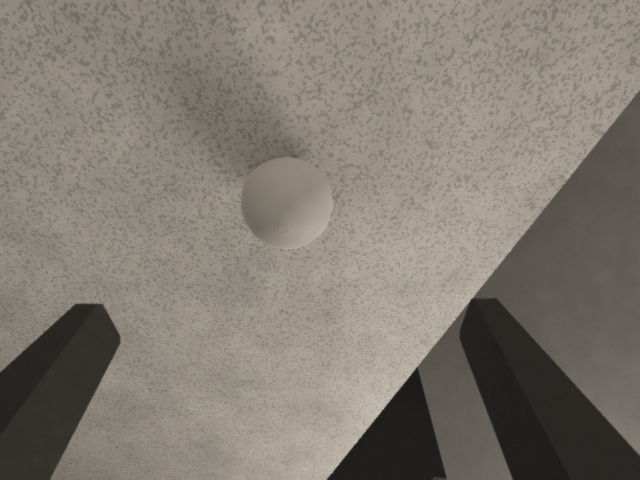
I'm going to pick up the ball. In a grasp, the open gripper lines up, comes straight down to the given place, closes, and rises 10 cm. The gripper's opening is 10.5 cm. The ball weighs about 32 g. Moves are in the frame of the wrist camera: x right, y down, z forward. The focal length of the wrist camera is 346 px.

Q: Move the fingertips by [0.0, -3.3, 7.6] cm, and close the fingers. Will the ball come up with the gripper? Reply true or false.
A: true
